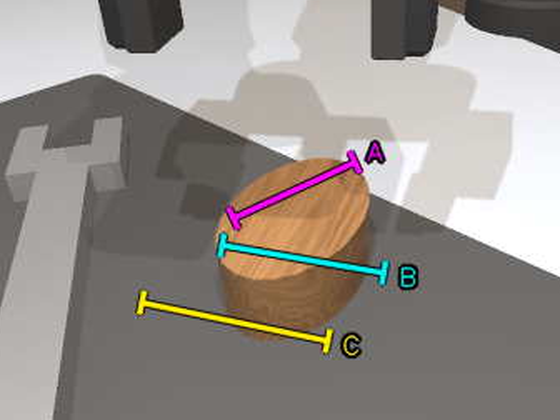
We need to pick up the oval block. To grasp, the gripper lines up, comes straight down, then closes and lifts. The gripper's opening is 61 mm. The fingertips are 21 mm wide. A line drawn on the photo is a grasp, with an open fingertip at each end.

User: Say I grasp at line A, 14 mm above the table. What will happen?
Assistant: A finger hits the oval block on the way in.
